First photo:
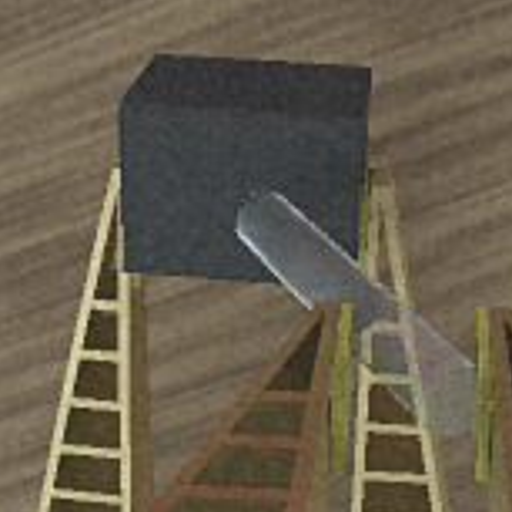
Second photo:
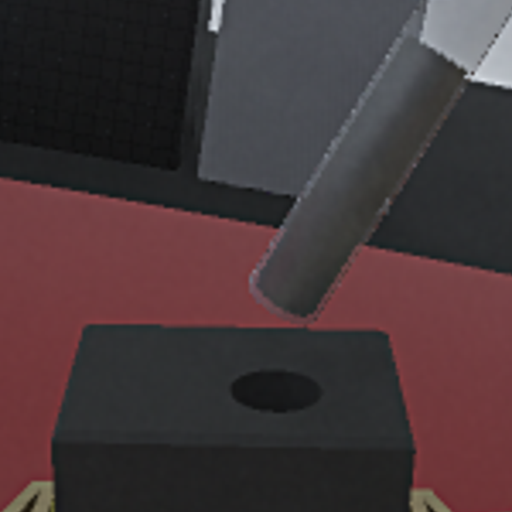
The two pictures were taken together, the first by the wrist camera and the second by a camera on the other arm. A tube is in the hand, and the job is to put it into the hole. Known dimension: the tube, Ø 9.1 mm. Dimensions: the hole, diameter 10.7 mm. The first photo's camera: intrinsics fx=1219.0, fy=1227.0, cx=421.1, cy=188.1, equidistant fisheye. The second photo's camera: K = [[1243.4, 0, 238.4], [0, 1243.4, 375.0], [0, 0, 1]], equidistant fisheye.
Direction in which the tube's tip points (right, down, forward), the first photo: [-0.47, -0.33, 0.82]
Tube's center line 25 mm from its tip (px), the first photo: (326, 280)
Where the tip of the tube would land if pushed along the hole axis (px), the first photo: (267, 195)
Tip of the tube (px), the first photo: (260, 216)
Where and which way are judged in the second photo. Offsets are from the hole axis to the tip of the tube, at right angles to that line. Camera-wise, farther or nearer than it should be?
Farther
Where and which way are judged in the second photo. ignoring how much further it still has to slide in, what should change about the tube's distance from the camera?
make it closer
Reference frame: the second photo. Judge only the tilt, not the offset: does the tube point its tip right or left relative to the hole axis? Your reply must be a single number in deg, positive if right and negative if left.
-28
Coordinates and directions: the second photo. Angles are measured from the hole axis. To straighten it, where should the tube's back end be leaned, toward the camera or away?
It should be leaned toward the camera.
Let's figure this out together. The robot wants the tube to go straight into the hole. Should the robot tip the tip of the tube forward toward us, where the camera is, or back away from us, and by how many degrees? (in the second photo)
Back away from us, 3 degrees.
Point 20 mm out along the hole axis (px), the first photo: (249, 277)
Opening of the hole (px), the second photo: (276, 390)
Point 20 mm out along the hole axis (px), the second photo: (282, 226)
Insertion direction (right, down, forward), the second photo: [-0.02, 0.90, 0.45]
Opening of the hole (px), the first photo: (265, 222)
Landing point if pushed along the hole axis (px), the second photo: (276, 371)
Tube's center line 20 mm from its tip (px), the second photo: (370, 160)
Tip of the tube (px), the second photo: (279, 305)
